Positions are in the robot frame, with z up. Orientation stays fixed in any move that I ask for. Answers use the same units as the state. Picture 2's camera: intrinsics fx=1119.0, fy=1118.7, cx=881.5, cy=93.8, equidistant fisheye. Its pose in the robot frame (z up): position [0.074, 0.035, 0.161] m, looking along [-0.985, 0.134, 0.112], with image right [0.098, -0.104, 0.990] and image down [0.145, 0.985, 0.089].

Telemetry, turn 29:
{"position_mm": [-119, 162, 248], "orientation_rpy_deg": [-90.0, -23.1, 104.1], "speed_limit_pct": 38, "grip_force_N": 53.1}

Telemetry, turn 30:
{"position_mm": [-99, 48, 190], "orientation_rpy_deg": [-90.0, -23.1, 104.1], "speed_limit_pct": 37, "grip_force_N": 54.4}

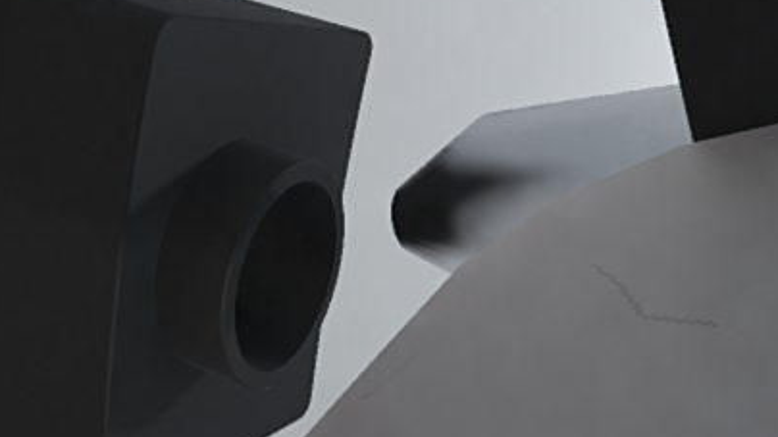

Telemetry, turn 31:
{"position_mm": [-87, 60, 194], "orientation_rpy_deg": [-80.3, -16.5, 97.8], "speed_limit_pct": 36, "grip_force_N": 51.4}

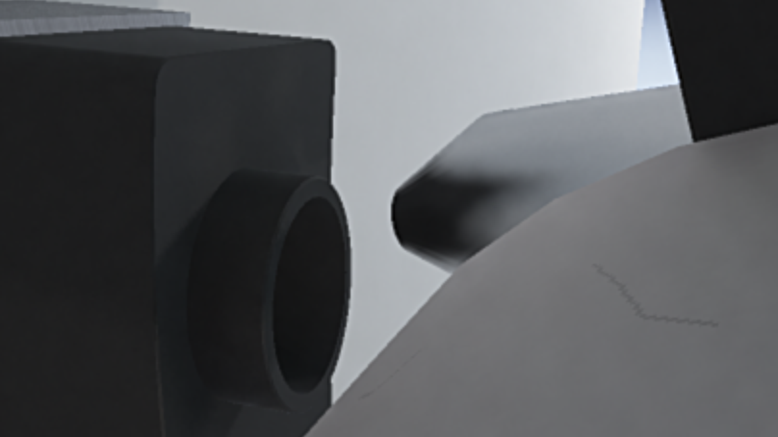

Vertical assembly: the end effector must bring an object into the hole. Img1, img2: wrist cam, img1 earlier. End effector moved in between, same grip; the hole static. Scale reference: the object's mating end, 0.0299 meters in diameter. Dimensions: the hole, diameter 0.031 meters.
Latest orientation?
[-80.3, -16.5, 97.8]

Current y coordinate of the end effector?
60 mm
